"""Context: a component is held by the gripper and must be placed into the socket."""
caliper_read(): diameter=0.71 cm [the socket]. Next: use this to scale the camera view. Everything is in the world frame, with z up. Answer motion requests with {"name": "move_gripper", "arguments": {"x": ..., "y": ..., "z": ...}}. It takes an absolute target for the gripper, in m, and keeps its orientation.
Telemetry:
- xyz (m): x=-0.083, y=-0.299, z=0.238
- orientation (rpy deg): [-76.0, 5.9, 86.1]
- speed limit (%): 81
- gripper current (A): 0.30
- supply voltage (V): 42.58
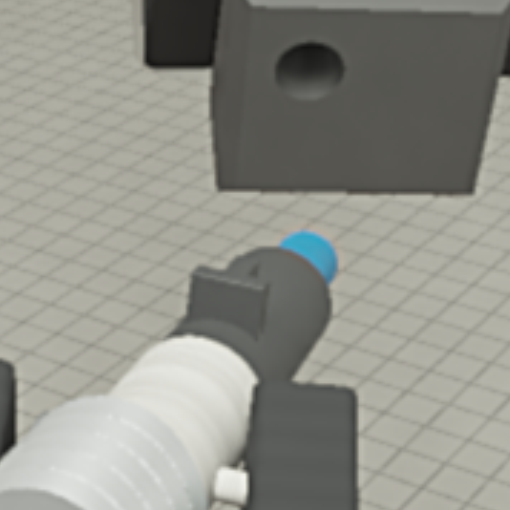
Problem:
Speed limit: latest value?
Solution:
81%

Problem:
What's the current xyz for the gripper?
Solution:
x=-0.083, y=-0.299, z=0.238
